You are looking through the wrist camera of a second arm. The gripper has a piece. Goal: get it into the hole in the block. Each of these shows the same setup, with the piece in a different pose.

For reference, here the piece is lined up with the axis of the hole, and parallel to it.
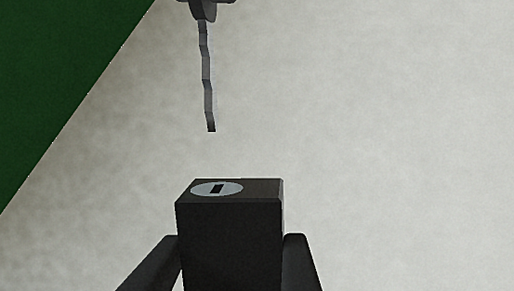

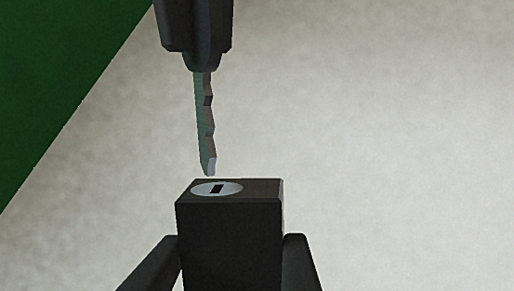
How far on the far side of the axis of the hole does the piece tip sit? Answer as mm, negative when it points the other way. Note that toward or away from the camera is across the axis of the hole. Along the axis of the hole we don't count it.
-1
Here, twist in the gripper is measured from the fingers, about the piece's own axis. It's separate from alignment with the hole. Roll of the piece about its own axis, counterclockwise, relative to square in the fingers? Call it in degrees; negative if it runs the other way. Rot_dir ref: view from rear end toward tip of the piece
0
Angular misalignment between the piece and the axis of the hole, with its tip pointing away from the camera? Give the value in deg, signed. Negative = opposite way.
-1
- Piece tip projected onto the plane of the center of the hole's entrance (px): [210, 189]
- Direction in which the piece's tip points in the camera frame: [-0.01, 0.95, 0.32]
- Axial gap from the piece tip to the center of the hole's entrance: 4 mm

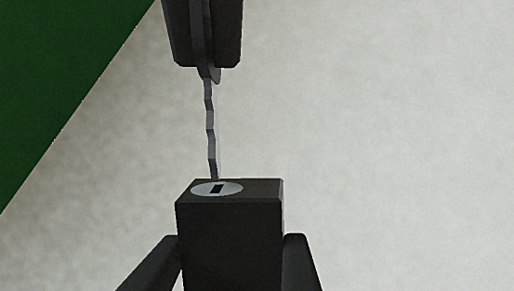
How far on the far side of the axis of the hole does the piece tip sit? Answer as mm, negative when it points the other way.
2
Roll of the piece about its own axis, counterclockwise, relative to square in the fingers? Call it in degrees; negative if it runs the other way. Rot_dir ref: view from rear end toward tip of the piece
-1
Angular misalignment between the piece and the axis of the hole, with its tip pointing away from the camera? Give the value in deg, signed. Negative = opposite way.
-15
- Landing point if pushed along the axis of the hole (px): [216, 187]
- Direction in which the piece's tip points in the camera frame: [0.04, 1.00, 0.08]
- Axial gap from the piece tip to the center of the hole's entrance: 3 mm

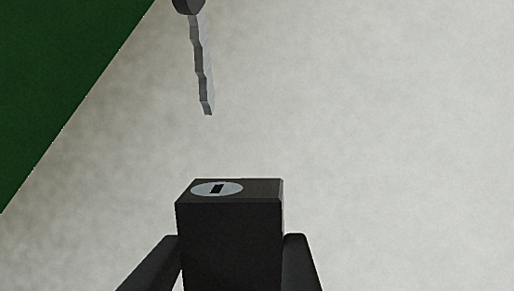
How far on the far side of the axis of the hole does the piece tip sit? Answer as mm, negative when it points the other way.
4
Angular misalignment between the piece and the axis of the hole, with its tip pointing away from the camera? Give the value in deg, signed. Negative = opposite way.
25
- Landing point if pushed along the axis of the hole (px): [214, 185]
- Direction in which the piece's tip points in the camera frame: [-0.07, 0.72, 0.69]
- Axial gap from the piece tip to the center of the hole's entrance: 21 mm

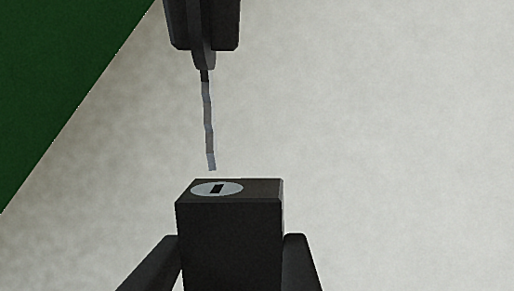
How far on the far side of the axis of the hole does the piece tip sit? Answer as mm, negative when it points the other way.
4
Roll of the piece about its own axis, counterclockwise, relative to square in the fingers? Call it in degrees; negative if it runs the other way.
0
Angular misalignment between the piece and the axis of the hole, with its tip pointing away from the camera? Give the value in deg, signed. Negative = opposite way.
0
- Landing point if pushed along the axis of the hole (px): [214, 185]
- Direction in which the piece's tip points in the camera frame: [-0.02, 0.94, 0.34]
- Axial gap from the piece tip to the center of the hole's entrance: 5 mm

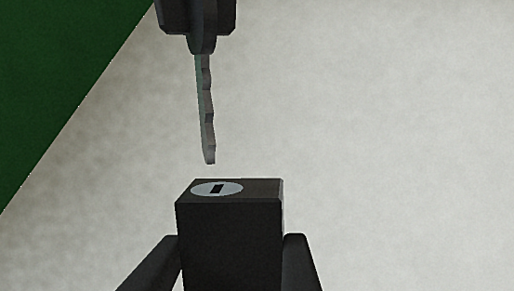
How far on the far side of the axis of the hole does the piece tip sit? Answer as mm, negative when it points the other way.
-4
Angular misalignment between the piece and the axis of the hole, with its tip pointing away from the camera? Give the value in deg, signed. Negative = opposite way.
0
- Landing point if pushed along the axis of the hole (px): [212, 193]
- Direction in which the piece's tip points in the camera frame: [-0.01, 0.94, 0.33]
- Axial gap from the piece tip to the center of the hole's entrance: 8 mm

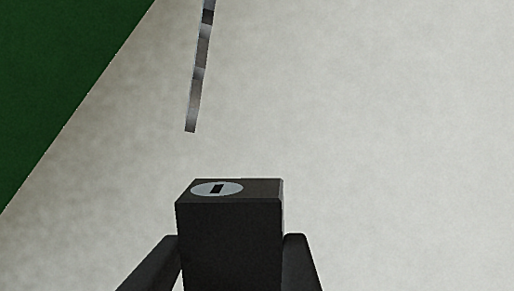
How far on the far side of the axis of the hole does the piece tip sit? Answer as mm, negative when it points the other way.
-24
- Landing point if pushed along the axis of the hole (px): [197, 217]
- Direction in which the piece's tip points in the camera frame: [-0.25, 0.92, 0.31]
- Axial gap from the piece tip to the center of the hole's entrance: 20 mm

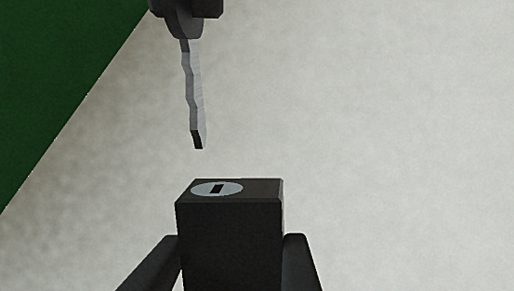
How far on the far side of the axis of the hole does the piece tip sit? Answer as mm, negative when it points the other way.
-1
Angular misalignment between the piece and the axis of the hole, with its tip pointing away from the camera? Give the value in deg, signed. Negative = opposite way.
3
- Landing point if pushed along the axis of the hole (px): [203, 190]
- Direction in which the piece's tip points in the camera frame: [-0.01, 0.92, 0.39]
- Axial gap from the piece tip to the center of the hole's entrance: 12 mm
